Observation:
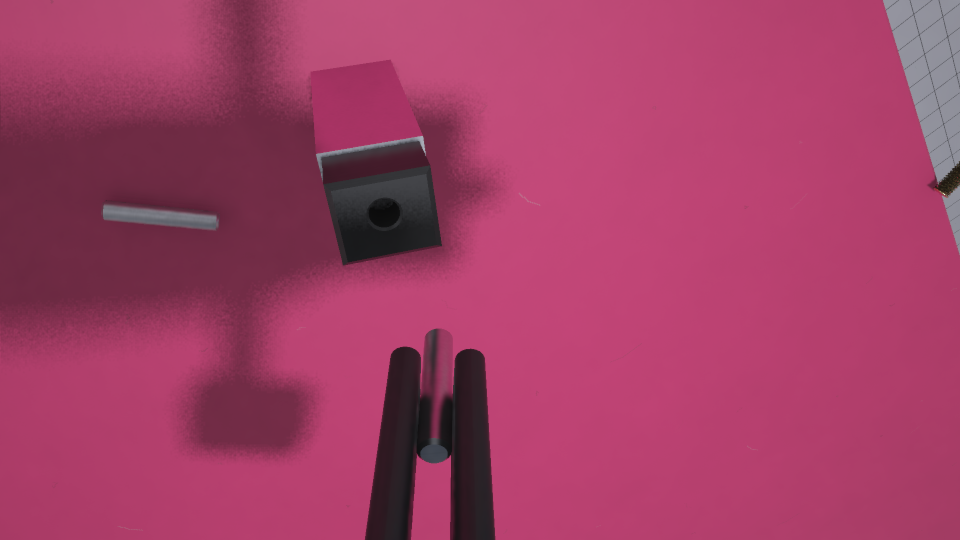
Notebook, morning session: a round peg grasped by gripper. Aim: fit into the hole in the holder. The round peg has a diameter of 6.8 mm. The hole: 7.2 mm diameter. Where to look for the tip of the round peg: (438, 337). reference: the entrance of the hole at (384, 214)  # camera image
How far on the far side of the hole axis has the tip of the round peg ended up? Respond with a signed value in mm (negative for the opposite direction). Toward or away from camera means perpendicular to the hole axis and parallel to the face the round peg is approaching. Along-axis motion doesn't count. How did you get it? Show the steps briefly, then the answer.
Tip at (438, 337), hole at (384, 214)
Gap along the axis ≈ 12.1 mm
Pushed straight in, it lands at (430, 310)
Its miss has a component of 104.1 px further from the camera
Scale that way ≈ 3.58 px/mm
Offset = 104.1 / 3.58 = 29.1 mm
Answer: +29.1
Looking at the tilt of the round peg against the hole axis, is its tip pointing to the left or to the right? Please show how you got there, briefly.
Tip at (438, 337)
30 mm back along its center line: (435, 430)
If it were straight, that would be at (464, 425)
The difference has a component of 30.2 px to the left
At about 5.07 px/mm, that's 30.2 / 5.07 = 6.0 mm
Its rear end leans asin(6.0 / 30) = 12° that way, so its tip points to the right
Answer: right
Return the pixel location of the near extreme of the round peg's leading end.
(436, 329)
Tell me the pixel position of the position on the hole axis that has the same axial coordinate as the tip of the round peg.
(390, 238)
